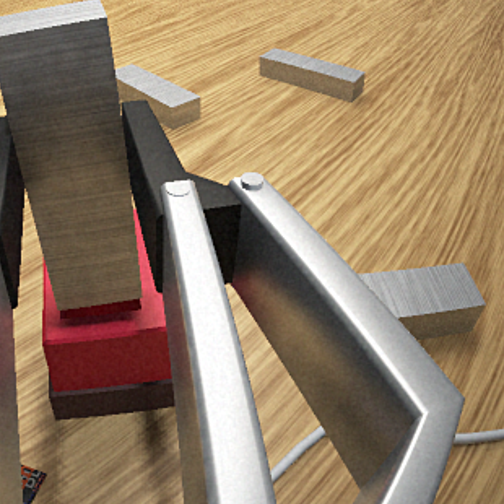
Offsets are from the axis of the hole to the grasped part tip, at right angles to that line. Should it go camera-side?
No.
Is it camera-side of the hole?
Yes.
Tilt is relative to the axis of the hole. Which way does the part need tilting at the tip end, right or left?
Left
